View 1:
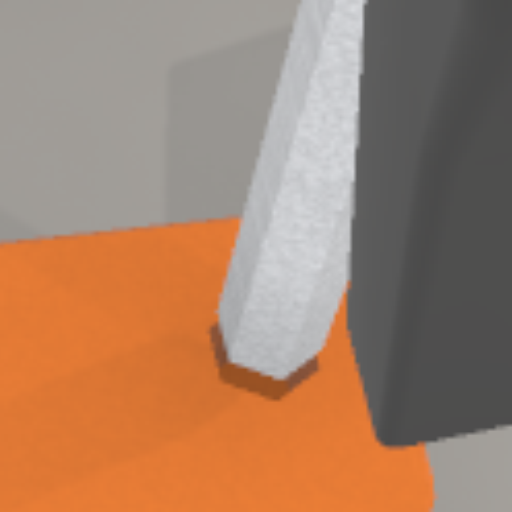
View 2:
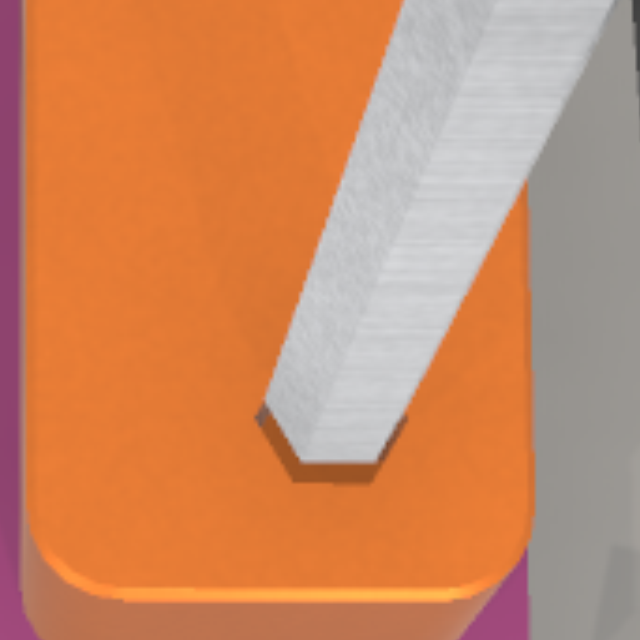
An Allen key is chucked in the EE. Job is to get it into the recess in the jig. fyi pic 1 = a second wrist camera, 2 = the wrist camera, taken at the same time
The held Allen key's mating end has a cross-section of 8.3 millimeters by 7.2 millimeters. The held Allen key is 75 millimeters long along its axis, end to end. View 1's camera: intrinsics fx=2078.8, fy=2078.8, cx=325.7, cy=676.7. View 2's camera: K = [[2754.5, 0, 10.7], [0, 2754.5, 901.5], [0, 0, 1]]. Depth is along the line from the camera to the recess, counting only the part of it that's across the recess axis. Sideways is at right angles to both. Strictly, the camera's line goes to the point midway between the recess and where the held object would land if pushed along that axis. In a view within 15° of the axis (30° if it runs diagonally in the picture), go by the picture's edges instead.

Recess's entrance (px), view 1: (264, 348)
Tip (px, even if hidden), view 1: (268, 333)
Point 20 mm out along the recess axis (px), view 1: (309, 208)
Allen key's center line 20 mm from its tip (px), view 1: (315, 188)
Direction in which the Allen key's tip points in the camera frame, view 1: [-0.18, 0.33, 0.93]
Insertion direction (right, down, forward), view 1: [-0.18, 0.32, 0.93]
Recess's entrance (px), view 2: (331, 418)
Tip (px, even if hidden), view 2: (336, 403)
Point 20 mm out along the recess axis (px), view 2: (382, 298)
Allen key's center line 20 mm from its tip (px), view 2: (389, 280)
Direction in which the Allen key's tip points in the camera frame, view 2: [-0.02, 0.13, 0.99]
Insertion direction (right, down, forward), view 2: [-0.01, 0.13, 0.99]
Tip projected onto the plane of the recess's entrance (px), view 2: (330, 417)
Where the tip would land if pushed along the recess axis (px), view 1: (263, 349)
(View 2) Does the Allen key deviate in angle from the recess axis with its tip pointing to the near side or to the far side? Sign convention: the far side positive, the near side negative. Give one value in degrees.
0
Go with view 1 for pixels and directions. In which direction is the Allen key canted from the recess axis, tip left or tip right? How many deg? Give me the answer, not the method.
0°
